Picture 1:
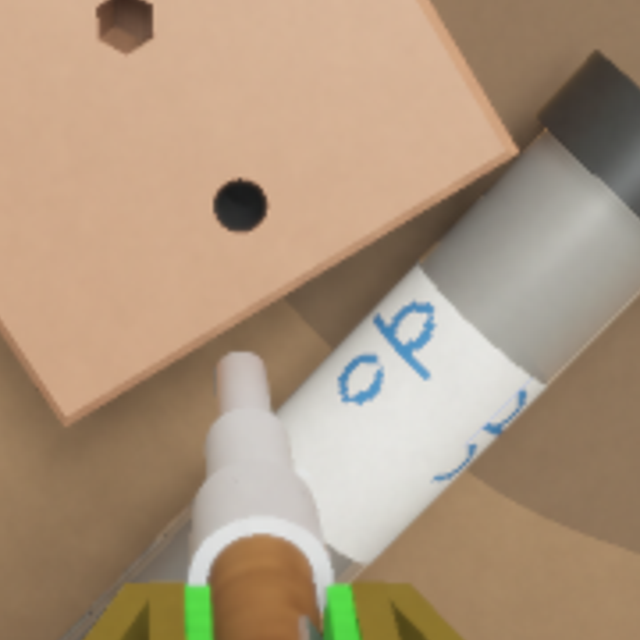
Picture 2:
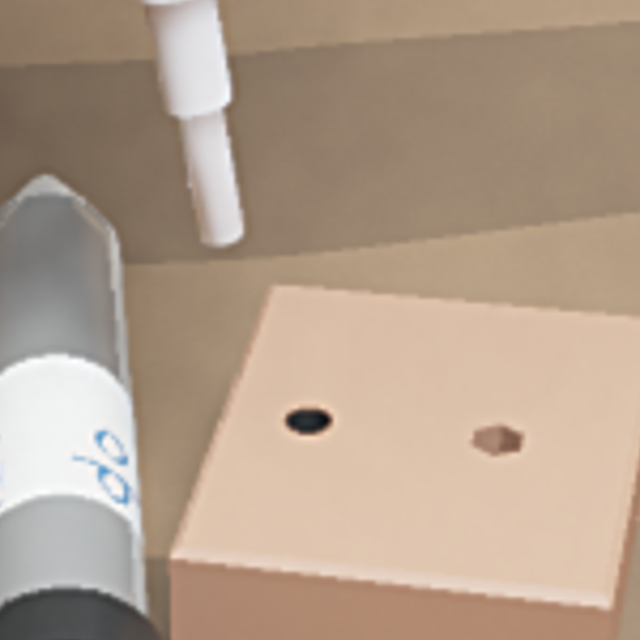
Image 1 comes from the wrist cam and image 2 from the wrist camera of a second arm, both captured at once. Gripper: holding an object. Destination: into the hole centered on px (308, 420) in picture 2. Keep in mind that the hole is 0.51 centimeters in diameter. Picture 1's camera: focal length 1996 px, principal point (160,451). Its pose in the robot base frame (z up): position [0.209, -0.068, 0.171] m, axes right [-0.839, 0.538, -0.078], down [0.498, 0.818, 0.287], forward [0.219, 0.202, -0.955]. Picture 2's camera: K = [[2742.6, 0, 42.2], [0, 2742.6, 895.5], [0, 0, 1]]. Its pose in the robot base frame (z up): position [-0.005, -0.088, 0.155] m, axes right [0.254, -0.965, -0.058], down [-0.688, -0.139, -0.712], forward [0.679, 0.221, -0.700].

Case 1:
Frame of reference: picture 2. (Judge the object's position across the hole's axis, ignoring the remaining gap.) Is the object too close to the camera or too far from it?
Too far
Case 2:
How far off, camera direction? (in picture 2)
7.4 mm too far from the camera.
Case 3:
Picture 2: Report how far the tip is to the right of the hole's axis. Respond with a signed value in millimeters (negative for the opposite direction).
-8.9
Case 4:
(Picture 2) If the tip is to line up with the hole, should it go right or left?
right
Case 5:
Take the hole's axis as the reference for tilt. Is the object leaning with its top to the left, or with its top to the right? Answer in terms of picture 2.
Top to the left
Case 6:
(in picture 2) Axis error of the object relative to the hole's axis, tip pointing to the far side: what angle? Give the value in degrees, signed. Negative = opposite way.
-2
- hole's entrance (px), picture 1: (240,205)
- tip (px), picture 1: (240,374)
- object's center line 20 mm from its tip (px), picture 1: (250,473)
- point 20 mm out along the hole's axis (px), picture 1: (230,246)
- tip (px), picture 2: (222,235)
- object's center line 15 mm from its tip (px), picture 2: (197,100)
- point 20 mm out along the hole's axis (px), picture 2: (310,254)
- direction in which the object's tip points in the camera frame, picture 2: [0.21, 0.73, 0.65]
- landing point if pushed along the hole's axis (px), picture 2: (224,382)
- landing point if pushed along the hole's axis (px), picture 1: (248,327)
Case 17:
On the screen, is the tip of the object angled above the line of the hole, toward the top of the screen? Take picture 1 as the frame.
Yes
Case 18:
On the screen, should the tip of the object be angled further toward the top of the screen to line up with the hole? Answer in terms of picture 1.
No
